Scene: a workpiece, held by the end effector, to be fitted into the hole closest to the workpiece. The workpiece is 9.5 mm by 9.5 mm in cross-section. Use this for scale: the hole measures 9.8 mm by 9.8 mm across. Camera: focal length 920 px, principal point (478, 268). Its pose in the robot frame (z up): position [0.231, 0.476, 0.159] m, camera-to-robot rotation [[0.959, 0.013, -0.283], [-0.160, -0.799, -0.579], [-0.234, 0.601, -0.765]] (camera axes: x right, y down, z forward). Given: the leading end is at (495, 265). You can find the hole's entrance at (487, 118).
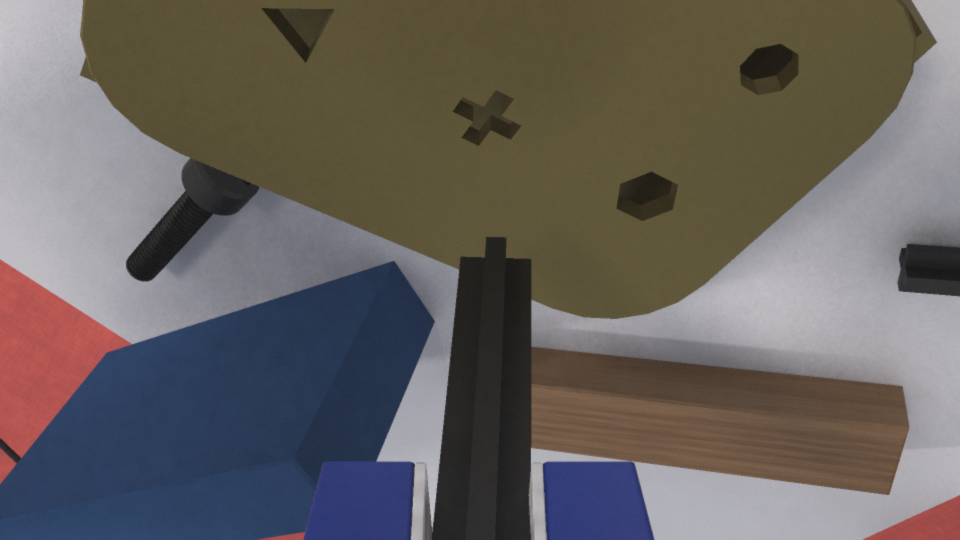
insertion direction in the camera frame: [0.01, -0.72, 0.70]
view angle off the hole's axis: 36.6°
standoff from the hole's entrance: 21 mm
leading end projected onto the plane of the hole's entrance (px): (495, 166)
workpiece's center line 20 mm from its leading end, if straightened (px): (495, 385)

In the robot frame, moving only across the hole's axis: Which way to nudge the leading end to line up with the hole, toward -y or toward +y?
+y

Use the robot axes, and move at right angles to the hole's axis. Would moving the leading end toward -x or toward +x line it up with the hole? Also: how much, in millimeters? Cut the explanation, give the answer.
0 mm

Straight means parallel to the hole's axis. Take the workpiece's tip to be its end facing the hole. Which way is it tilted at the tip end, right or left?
right

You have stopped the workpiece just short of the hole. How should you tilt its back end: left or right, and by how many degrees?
Right, 1.8°

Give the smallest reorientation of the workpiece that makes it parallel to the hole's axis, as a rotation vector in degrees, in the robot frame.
[8, 0, -2]

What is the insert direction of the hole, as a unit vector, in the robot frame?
[-0.19, 0.17, -0.97]

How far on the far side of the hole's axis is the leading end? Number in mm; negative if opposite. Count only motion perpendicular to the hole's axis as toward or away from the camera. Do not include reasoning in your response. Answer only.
9

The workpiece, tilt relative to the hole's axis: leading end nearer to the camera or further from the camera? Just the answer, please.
further

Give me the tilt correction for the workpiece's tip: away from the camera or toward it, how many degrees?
Toward the camera, 8.2°

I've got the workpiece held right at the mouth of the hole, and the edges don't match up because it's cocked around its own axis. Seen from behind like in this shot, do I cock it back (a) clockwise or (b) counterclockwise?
a

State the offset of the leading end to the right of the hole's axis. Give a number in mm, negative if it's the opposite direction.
1

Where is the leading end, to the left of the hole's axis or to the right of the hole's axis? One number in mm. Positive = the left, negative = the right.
-1

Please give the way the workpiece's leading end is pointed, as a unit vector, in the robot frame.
[-0.19, 0.02, -0.98]
